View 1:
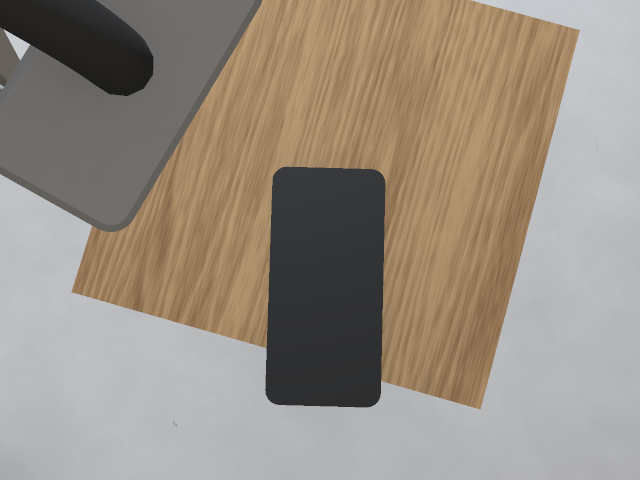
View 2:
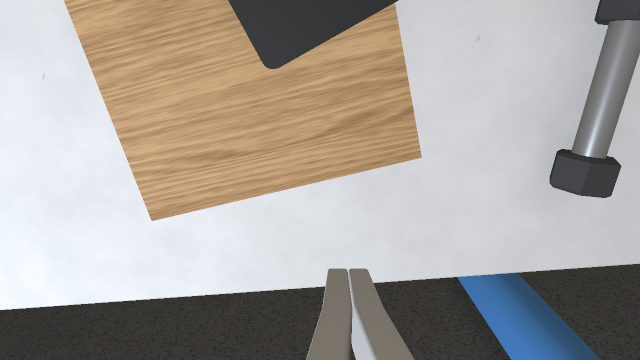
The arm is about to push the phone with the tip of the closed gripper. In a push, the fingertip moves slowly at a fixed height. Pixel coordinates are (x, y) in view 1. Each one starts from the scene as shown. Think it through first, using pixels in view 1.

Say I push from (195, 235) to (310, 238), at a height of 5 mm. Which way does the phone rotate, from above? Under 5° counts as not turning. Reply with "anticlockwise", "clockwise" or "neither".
Center of mass: (325, 285)
Looking along the push, its line passes 29 mm left of the center of mass.
Pushing on the left turns it clockwise.
Answer: clockwise

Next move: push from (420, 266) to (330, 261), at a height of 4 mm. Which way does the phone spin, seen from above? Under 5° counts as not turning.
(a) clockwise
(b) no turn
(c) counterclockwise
Center of mass: (325, 285)
Looking along the push, its line passes 15 mm right of the center of mass.
Pushing on the right turns it counterclockwise.
Answer: c

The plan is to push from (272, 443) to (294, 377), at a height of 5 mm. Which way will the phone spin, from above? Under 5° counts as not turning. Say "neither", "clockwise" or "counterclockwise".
Center of mass: (325, 285)
The line of the push goes through the center of mass.
That leaves almost no lever to turn it.
Answer: neither

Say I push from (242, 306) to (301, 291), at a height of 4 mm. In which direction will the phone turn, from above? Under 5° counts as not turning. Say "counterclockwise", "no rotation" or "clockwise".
Center of mass: (325, 285)
The line of the push goes through the center of mass.
That leaves almost no lever to turn it.
Answer: no rotation

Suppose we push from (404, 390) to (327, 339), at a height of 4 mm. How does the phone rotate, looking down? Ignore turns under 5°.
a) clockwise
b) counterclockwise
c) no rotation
Center of mass: (325, 285)
Looking along the push, its line passes 27 mm left of the center of mass.
Pushing on the left turns it clockwise.
Answer: a
